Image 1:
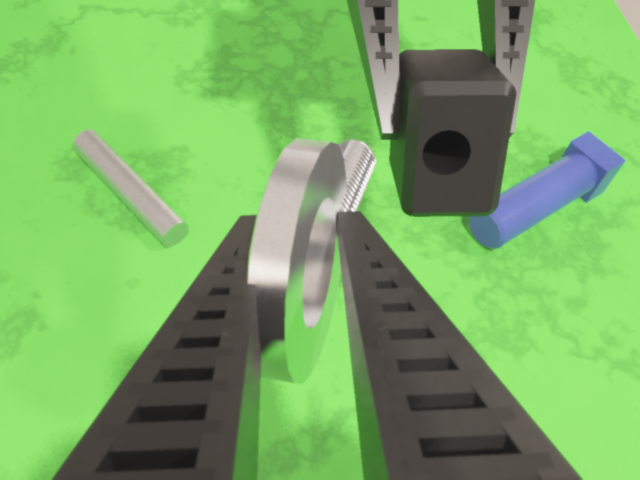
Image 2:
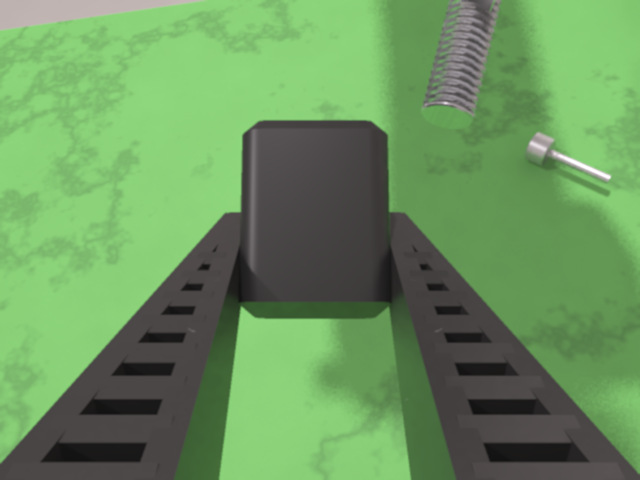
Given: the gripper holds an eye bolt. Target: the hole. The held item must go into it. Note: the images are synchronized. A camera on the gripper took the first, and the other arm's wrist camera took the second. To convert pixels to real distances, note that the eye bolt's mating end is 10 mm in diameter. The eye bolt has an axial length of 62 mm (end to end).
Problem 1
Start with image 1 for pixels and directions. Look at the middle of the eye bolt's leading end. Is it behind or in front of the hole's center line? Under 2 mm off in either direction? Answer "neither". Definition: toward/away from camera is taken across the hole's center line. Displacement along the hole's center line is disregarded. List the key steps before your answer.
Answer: Image 1: tip at (354, 159), hole at (446, 153)
Image 2: tip at (446, 117), hole at (329, 148)
Let g be the gap along the axis, d the offset away from image 1's camera, and s the offset to the right in image 1
s ≈ -20.1 mm
In image 1 it looks -7.5 mm out along the axis: 0.43 g + 0.89 d + 0.14 s = -7.5
In image 2 it looks 5.4 mm out along the axis: 0.94 g - 0.31 d + 0.12 s = 5.4
Solving: g = 5.7 mm, d = -8.0 mm
Answer: In front

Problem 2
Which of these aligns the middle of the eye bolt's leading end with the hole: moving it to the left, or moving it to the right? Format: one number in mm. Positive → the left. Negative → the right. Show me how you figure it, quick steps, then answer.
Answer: Tip at (354, 159), hole at (446, 153)
Gap along the axis ≈ 5.6 mm
Pushed straight in, it lands at (352, 149)
Its miss has a component of 88.5 px to the left
Scale that way ≈ 4.41 px/mm
Offset = 88.5 / 4.41 = 20.1 mm
Answer: -20.1

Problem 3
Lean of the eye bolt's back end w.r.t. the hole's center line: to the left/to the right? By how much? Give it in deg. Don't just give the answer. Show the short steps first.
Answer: Tip at (354, 159)
50 mm back along its center line: (288, 290)
If it were straight, that would be at (372, 288)
The difference has a component of 81.5 px to the left
At about 6.29 px/mm, that's 81.5 / 6.29 = 13.0 mm
Its back end leans asin(13.0 / 50) = 15° that way, so its tip points to the right
Answer: 15 degrees left
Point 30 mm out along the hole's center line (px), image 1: (475, 215)
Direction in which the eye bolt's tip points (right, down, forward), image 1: [0.26, -0.53, 0.81]
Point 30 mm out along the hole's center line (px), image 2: (329, 0)
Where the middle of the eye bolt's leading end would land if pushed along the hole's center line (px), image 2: (447, 146)

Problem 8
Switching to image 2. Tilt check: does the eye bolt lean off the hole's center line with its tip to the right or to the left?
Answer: Left

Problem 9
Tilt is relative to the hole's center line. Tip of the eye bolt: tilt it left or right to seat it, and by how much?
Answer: Right by 15°

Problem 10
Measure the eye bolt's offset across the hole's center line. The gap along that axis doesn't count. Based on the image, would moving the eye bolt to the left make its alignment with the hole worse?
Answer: No

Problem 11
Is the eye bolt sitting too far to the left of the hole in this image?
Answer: No
